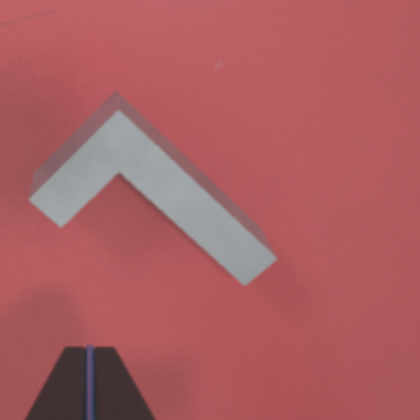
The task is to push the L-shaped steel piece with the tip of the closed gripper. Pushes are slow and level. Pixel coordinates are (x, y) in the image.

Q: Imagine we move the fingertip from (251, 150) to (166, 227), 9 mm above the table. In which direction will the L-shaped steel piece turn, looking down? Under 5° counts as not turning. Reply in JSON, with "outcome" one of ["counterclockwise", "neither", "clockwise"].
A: {"outcome": "clockwise"}
